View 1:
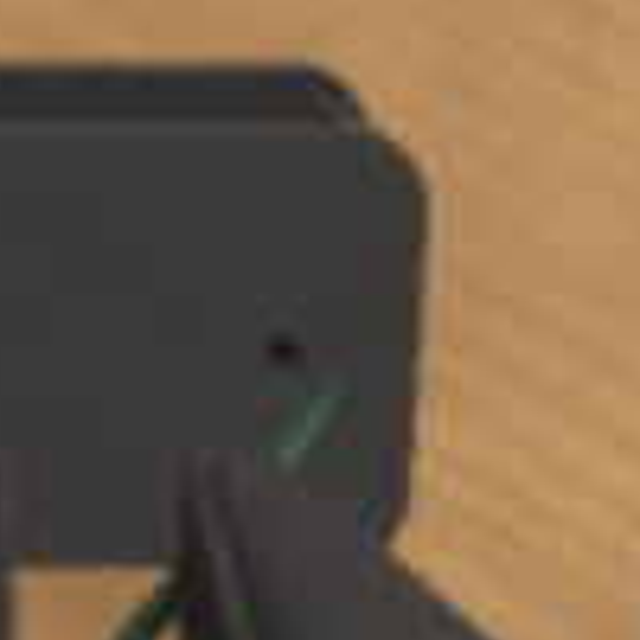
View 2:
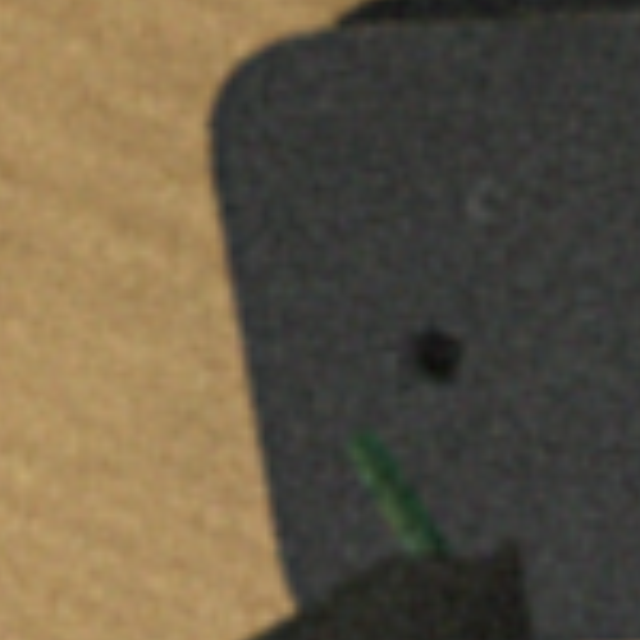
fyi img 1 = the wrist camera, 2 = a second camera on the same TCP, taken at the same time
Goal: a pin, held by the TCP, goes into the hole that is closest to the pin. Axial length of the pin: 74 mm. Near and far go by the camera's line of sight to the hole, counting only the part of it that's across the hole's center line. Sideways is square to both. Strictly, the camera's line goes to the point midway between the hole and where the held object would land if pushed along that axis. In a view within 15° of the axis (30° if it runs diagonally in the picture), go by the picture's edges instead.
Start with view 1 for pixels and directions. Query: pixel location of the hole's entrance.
(283, 359)
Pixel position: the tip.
(339, 377)
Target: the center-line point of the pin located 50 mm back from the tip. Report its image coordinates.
(161, 607)
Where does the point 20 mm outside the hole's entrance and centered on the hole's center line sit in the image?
(322, 449)
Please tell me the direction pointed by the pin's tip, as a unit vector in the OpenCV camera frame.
[0.38, -0.17, 0.91]
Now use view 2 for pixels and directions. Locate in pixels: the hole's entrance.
(435, 354)
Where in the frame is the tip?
(355, 431)
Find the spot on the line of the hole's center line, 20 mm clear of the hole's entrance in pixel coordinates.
(363, 440)
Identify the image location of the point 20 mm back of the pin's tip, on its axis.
(423, 539)
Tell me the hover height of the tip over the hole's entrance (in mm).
10 mm
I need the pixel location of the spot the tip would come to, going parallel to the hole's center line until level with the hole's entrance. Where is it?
(392, 389)
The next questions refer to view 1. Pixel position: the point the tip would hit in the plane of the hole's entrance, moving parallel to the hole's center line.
(319, 336)
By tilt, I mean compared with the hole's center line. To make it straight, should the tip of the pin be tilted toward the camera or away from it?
The tip should be tilted 14° toward the camera.
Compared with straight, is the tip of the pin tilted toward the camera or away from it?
The tip is tilted 14° away from the camera.
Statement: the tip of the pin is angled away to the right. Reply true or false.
true
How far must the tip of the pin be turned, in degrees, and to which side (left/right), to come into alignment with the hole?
18 degrees, left
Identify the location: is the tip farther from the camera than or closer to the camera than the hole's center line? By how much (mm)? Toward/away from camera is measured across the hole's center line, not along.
Closer, 1 mm
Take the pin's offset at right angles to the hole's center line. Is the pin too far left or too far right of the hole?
right
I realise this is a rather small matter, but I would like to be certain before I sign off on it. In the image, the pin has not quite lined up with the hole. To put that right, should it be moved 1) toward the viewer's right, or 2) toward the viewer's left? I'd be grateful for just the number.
2
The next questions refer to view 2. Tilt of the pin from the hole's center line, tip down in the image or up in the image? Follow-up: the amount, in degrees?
Up, 3 deg
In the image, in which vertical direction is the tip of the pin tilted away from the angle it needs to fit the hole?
Up
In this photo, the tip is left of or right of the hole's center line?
Left
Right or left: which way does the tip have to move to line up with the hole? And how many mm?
Right, 3 mm
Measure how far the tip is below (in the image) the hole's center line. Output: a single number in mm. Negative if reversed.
+2
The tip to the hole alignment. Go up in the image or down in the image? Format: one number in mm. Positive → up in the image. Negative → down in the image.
+2
